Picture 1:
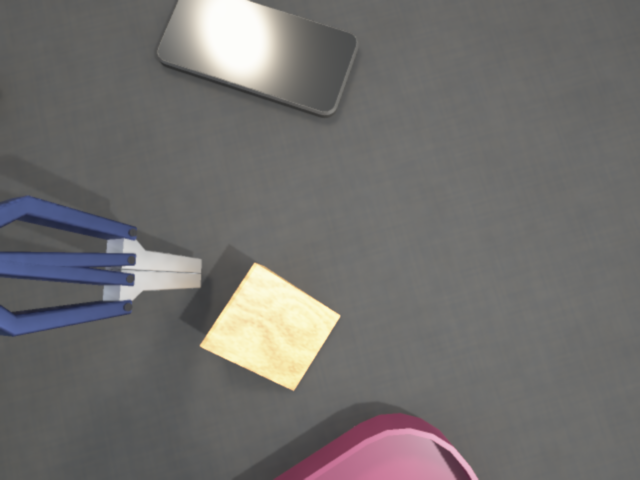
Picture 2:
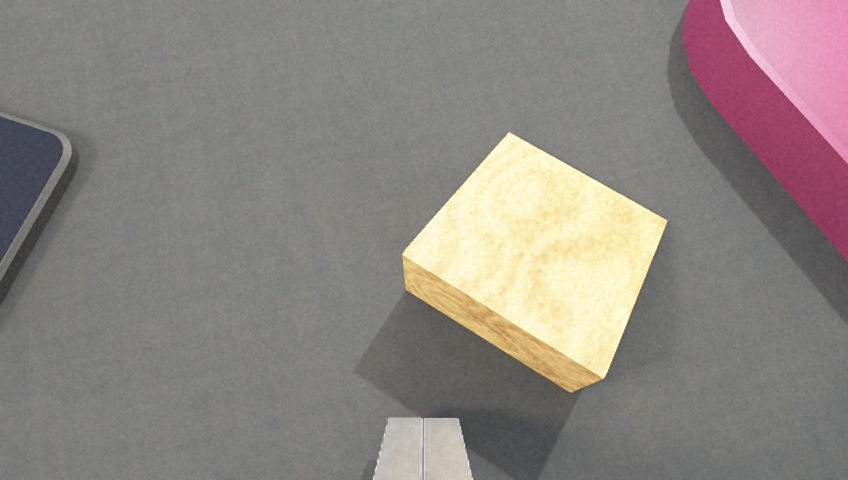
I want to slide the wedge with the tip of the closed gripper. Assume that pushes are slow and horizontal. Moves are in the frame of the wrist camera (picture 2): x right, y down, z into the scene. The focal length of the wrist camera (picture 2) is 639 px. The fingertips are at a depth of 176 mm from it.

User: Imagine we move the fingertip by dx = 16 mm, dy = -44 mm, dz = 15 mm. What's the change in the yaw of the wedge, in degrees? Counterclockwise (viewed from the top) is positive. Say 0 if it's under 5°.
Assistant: -15

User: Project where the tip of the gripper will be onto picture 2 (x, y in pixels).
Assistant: [477, 278]

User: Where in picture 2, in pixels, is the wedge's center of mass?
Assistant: [529, 268]
